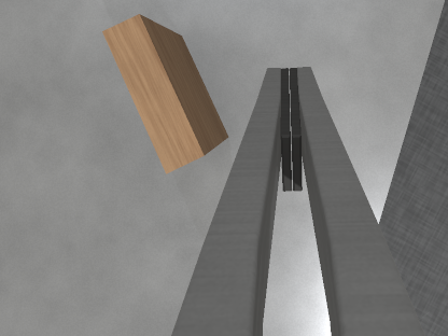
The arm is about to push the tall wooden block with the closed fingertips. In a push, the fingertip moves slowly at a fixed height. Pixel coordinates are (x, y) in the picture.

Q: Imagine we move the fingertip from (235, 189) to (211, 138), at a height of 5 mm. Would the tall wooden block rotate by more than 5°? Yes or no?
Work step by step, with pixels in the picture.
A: In the picture, it goes mostly up.
The center of mass is at (175, 92). Projected to the push's height, it's at (190, 92).
The push's line passes through the center of mass.
Pushing up, through the center of mass, slides it with almost no turn.
Answer: No
